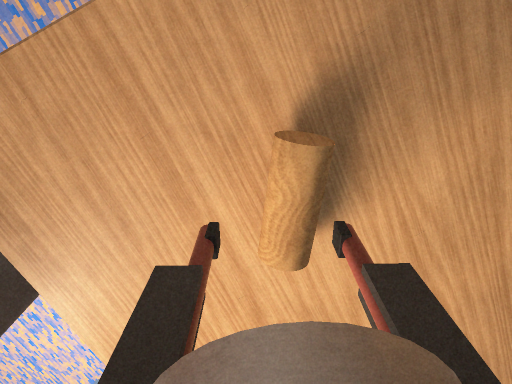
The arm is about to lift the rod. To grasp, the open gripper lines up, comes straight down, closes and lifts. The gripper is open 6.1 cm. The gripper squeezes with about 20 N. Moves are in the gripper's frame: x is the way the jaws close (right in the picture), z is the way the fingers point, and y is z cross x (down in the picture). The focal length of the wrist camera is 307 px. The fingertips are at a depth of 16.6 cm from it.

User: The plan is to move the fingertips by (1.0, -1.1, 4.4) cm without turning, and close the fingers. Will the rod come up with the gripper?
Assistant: Yes

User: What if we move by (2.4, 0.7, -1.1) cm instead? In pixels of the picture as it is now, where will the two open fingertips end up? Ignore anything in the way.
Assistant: (265, 255) and (383, 254)

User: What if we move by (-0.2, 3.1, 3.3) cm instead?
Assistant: (225, 247) and (315, 246)

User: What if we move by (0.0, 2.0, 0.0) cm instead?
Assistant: (222, 264) and (329, 263)

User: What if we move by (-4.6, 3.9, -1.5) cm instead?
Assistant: (137, 310) and (248, 309)

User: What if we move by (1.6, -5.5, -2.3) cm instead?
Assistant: (244, 143) and (396, 141)

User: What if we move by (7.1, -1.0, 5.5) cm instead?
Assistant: (329, 179) and (418, 178)

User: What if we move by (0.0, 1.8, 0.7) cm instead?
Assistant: (223, 253) and (327, 252)

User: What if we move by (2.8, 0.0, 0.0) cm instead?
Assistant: (271, 232) and (384, 231)
